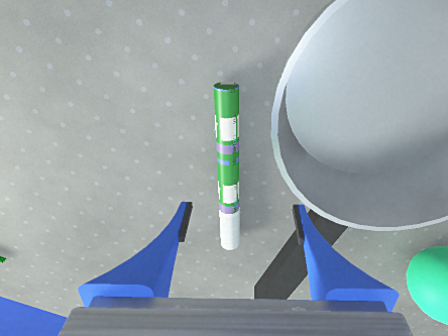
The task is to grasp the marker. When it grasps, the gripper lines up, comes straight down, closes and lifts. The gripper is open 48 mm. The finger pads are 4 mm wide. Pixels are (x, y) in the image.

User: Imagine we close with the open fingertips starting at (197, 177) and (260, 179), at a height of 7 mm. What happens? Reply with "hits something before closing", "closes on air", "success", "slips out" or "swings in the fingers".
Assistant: success
